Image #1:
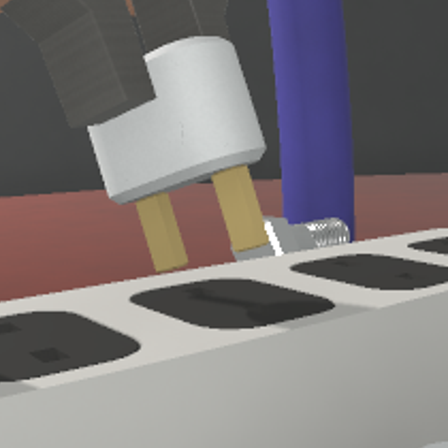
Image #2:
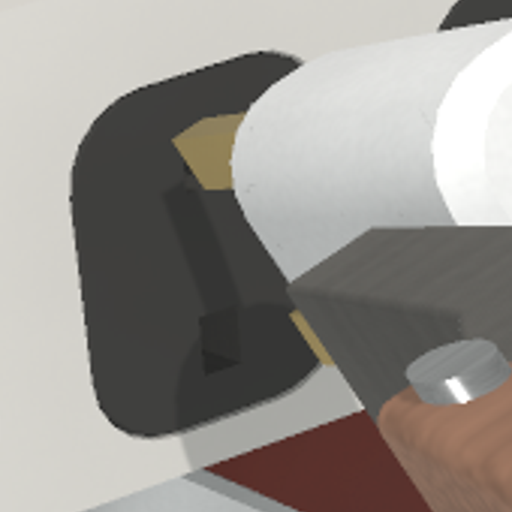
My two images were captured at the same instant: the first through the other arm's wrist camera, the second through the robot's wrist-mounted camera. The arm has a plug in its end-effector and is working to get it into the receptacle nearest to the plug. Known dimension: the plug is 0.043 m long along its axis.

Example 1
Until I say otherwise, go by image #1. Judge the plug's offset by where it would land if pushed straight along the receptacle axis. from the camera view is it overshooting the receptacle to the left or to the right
to the left
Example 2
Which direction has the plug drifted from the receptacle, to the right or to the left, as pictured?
It has drifted to the left.
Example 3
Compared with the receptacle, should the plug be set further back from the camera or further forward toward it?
Further forward
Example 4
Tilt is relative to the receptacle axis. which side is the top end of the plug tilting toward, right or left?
left
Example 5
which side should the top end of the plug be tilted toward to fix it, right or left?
right
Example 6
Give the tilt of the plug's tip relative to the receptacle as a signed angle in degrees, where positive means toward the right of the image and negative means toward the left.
+15°
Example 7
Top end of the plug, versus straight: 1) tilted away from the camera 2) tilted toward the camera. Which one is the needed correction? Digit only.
2
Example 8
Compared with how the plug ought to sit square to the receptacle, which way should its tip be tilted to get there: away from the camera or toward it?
Away from the camera
